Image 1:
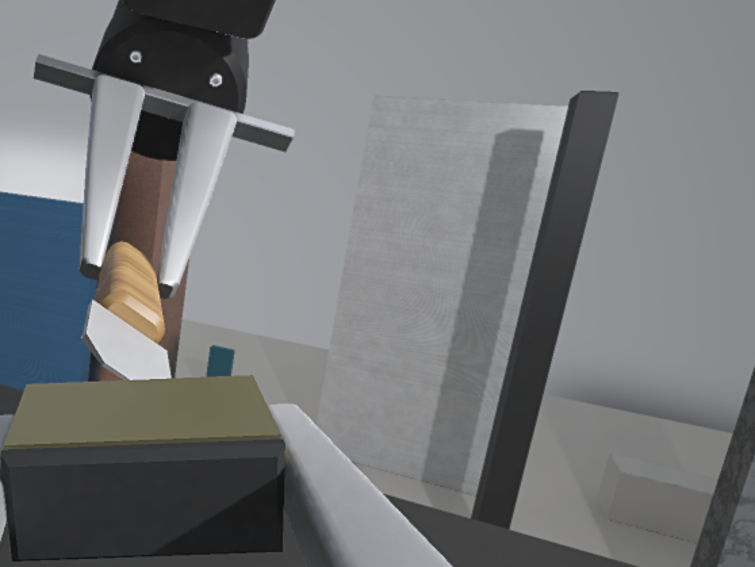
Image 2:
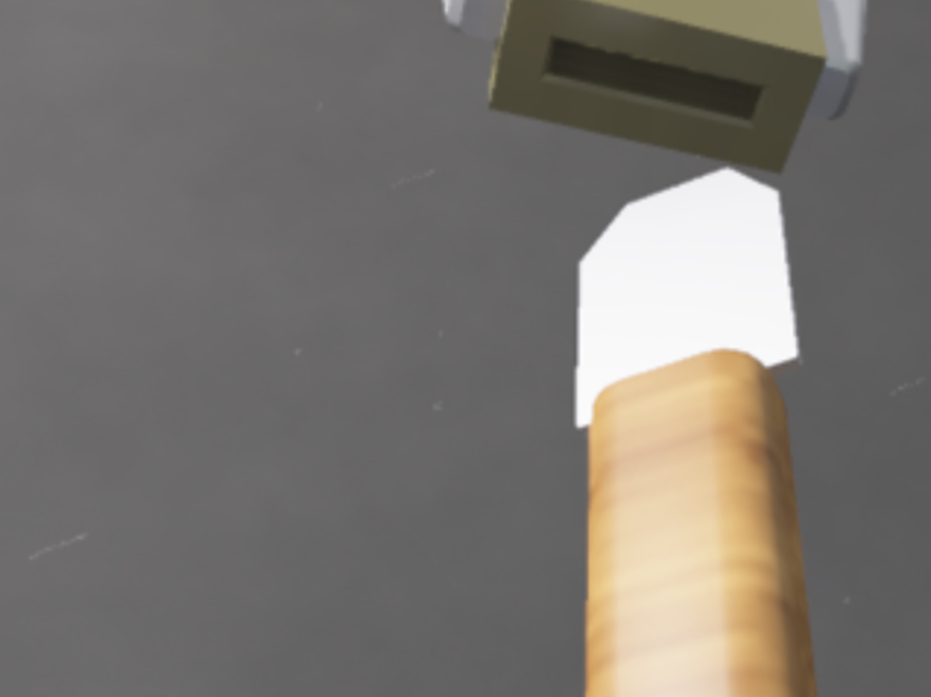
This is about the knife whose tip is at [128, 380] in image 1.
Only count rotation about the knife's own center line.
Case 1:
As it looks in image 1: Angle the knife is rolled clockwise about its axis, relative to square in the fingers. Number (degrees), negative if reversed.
20
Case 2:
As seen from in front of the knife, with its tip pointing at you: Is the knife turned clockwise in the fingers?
yes
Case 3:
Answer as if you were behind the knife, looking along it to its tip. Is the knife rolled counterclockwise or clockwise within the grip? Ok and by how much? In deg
counterclockwise, 20°
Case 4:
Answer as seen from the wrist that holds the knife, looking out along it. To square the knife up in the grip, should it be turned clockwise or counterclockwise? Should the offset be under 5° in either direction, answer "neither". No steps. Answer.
clockwise
